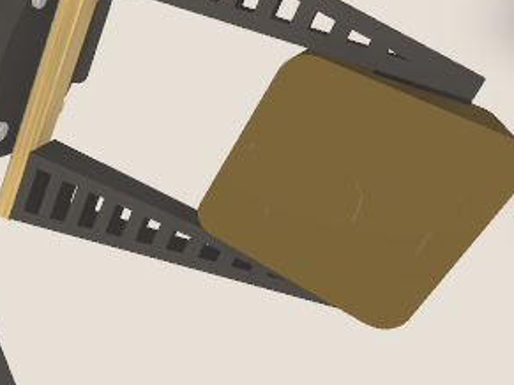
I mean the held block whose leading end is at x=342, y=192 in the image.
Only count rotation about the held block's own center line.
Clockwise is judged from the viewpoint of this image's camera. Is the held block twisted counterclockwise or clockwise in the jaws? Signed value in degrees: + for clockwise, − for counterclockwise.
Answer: 4.8
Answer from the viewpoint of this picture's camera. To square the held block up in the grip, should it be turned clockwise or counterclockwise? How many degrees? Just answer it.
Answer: Counterclockwise, 4.8°
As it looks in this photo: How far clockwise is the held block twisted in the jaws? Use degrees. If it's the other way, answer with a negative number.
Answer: 4.8
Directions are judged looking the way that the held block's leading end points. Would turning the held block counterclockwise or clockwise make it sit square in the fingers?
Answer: Clockwise
